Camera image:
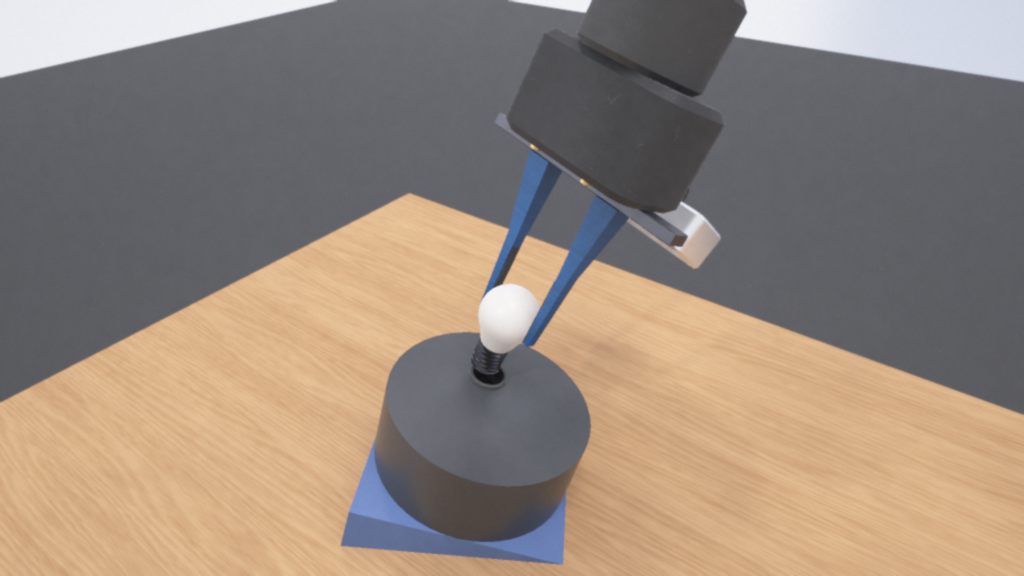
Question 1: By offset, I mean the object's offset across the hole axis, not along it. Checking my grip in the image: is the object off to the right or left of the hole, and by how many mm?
Left, 4 mm
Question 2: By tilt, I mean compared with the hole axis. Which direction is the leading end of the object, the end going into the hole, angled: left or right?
left
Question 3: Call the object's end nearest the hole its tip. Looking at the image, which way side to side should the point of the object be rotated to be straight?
Right
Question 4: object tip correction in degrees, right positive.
7.3
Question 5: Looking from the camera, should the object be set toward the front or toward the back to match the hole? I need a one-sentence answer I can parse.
It should be set toward the front.
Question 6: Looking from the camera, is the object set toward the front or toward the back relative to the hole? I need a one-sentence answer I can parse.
It is set toward the back.
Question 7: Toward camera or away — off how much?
2 mm away from the camera.
